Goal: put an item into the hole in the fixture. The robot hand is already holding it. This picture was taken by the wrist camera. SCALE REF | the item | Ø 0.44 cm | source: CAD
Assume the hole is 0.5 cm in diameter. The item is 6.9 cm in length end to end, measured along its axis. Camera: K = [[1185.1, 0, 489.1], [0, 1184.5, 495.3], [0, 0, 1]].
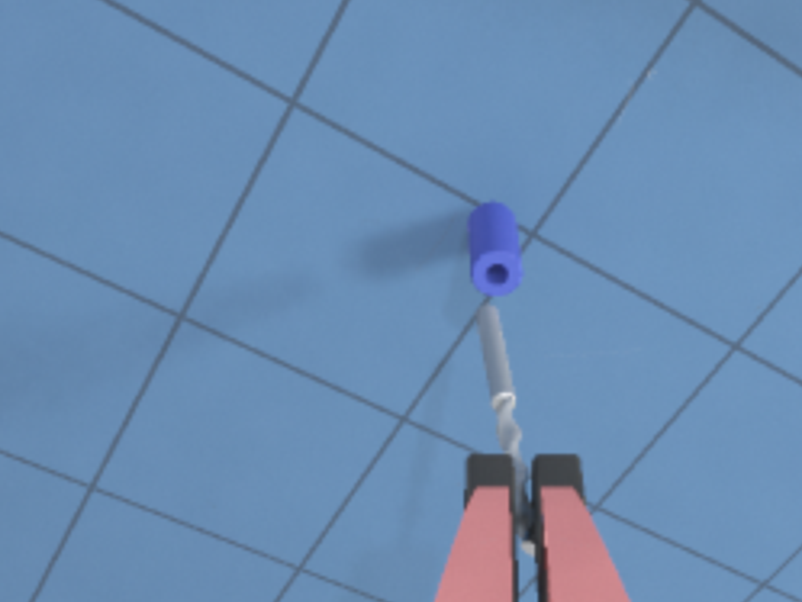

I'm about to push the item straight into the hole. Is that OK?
Not yet. Swing the item's rear end 3.1° left, pivoting on its leading end. Shift the item 2.8 mm right and 2.0 mm to the near side. Then guide it straight in.
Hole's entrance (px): (497, 274)
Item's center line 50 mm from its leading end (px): (516, 471)
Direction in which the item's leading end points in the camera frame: [-0.10, -0.63, 0.77]
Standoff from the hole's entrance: 11.0 mm
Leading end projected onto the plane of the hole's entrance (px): (484, 285)
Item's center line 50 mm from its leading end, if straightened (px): (500, 473)
